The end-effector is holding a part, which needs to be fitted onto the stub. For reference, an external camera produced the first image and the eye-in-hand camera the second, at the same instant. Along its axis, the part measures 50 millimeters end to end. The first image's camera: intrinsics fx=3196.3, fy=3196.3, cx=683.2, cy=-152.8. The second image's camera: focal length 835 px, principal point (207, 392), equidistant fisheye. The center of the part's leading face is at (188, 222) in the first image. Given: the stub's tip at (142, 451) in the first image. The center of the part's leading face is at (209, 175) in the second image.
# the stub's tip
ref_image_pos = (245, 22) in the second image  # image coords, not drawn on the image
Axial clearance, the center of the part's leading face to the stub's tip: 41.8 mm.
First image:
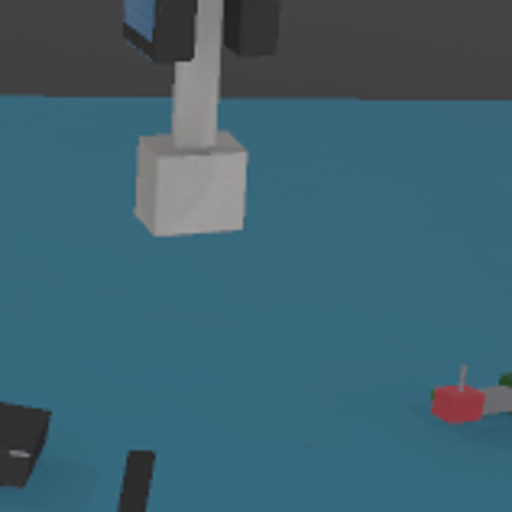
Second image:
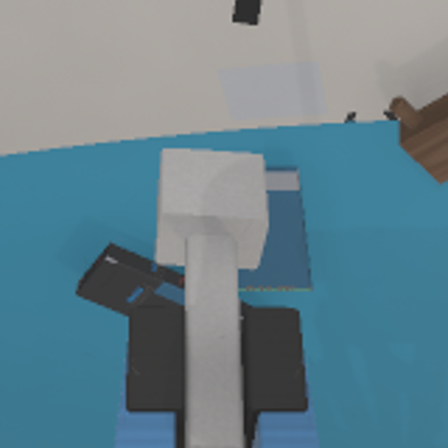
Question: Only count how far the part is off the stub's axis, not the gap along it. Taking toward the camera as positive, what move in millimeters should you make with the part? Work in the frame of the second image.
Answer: 1.7 mm
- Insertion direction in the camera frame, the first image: [-0.19, 0.97, 0.12]
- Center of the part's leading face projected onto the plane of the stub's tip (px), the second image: (236, 27)
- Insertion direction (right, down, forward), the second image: [0.13, -0.87, 0.48]
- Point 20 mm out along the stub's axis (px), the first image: (162, 343)
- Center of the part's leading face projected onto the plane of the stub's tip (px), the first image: (147, 448)
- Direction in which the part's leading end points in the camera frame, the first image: [-0.09, 0.97, 0.22]
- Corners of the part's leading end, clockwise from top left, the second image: (161, 146), (264, 153), (253, 203), (157, 197)
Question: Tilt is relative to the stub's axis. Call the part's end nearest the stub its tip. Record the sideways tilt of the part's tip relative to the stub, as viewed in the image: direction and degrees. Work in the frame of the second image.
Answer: Left, 8.0°
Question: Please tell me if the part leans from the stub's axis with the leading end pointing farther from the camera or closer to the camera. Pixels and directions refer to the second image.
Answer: Farther
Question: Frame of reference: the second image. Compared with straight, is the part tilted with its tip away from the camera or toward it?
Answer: It's tilted with its tip away from the camera.
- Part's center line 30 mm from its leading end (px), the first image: (198, 58)
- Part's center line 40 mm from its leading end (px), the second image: (213, 386)
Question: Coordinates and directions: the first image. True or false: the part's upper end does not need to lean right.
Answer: false
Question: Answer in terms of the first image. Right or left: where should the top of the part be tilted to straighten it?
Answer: right
